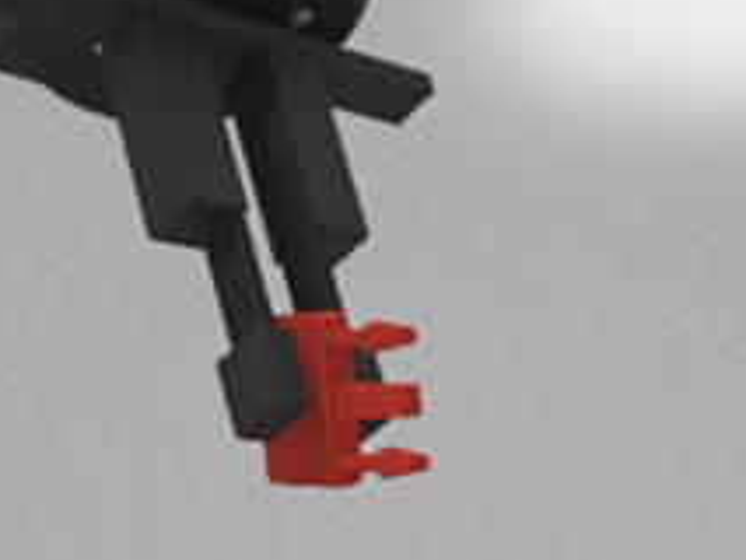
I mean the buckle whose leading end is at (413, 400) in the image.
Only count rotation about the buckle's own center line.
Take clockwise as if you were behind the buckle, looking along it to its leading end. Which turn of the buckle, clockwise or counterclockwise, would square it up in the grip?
counterclockwise
